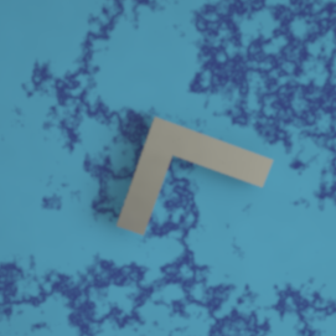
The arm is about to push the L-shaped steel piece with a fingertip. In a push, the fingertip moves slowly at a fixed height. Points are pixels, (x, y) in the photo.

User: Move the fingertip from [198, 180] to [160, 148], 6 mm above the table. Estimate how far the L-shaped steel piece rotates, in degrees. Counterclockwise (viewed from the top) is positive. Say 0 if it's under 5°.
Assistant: 0
